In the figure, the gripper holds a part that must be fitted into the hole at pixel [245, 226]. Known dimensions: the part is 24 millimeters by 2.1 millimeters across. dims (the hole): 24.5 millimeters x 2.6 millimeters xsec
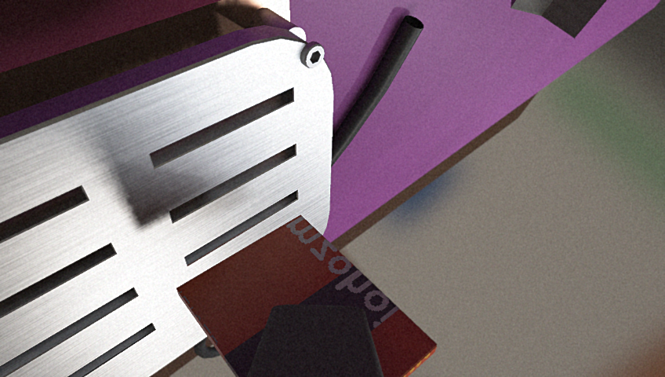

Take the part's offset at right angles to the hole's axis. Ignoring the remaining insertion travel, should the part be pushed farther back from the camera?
Yes.
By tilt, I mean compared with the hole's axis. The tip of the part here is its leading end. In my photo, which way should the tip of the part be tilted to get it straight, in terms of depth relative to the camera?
Toward the camera
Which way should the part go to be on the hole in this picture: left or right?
right
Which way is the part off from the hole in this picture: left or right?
left
